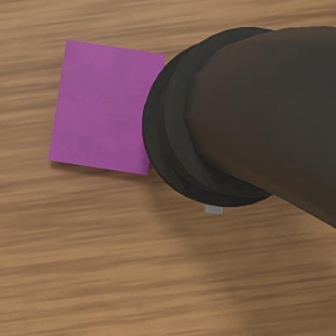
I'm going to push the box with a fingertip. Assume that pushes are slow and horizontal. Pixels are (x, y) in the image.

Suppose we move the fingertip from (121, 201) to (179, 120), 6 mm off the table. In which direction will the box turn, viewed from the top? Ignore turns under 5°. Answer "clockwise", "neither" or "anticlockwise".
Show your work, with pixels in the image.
In the image, it goes mostly up.
The center of mass is at (106, 108).
The push's line passes right of the center of mass.
Pushing up, right of the center of mass, turns it counterclockwise.
Answer: anticlockwise
